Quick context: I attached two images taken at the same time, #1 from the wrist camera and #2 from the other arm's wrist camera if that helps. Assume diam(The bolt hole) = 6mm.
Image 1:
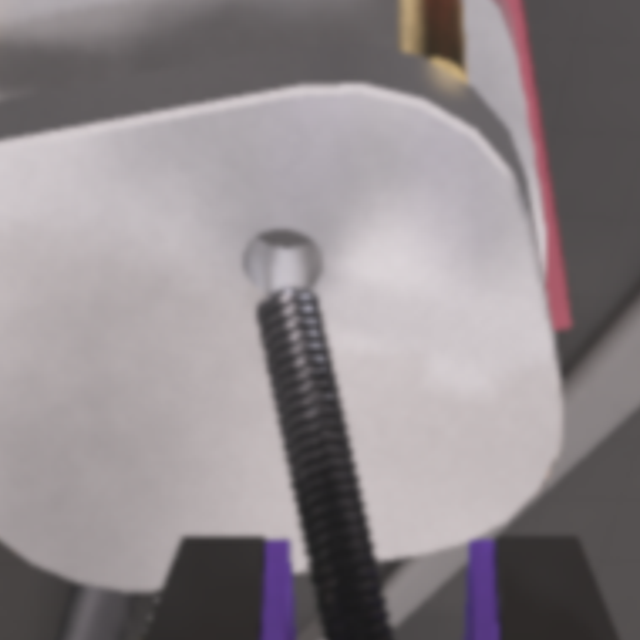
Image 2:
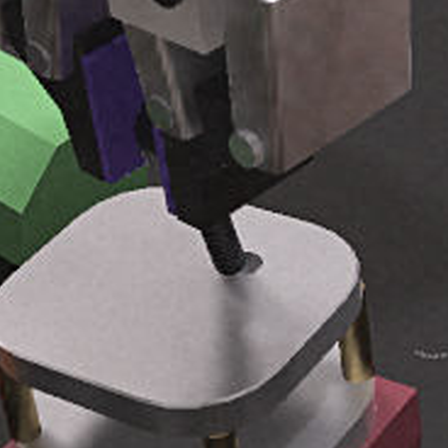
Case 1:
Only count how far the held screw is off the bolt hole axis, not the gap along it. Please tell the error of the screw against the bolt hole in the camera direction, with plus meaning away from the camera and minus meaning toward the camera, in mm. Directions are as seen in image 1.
+2 mm

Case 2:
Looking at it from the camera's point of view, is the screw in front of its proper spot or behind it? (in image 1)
behind

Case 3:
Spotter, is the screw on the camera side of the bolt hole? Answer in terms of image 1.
No

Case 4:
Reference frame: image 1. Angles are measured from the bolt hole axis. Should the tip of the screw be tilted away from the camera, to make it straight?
Yes

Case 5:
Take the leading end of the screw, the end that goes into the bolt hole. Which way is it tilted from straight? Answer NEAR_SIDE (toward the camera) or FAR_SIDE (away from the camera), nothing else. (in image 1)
NEAR_SIDE

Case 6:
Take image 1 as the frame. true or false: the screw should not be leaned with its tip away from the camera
false

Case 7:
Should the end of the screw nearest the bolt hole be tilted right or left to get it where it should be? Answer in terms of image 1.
right

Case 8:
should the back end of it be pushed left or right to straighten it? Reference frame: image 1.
left

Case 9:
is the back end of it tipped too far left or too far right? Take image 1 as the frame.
right
